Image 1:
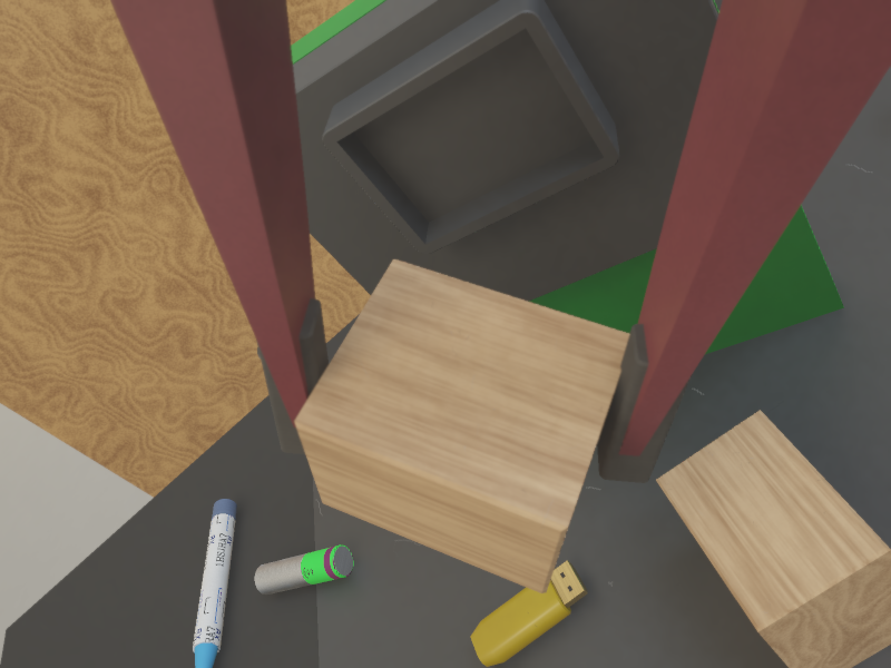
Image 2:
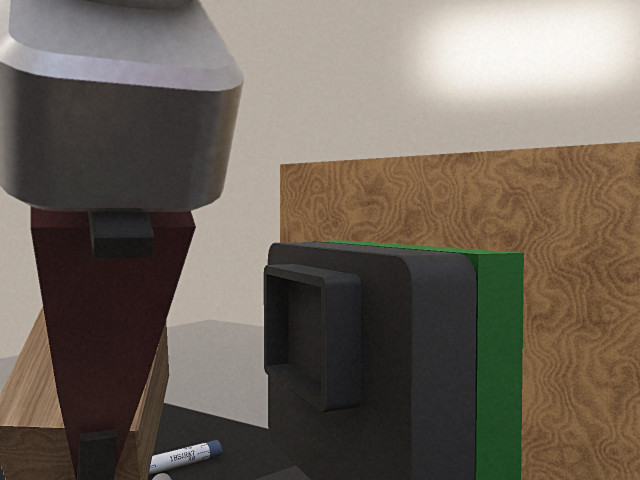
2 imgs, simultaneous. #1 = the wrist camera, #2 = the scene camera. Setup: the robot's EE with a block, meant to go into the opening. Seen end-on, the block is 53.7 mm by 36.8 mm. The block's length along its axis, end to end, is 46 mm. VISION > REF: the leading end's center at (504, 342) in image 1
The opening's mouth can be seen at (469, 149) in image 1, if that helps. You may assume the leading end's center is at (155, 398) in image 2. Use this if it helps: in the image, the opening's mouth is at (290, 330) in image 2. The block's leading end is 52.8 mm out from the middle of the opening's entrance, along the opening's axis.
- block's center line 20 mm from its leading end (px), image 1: (473, 412)
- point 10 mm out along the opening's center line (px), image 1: (466, 171)
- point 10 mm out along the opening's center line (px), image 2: (267, 332)
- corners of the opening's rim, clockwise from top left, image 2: (266, 273), (321, 287), (320, 401), (266, 365)
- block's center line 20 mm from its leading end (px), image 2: (99, 396)
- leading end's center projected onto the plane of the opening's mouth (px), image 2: (290, 383)
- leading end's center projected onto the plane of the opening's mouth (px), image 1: (510, 205)
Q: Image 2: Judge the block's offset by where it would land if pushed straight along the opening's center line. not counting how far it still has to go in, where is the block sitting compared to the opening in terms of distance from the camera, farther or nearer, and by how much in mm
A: farther, 5 mm
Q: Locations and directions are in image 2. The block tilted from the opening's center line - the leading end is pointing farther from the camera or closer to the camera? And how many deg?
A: 18 degrees closer
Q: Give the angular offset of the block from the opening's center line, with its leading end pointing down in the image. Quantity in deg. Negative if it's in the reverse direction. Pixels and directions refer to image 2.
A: 8
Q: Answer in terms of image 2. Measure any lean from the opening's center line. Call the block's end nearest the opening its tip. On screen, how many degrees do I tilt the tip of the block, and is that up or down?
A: 8°, up
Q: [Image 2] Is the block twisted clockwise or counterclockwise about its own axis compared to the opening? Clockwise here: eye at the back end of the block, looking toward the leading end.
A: clockwise
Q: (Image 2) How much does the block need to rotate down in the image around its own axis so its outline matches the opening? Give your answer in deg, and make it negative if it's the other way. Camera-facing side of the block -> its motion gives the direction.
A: -36
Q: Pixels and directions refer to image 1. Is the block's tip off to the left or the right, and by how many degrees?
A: The right, 18°
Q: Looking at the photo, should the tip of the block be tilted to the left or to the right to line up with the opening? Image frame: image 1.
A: To the left.
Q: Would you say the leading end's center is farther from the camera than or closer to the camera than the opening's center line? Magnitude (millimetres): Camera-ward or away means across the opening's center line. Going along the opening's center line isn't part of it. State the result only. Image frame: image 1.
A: 17 mm farther
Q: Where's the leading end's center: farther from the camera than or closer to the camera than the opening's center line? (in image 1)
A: farther
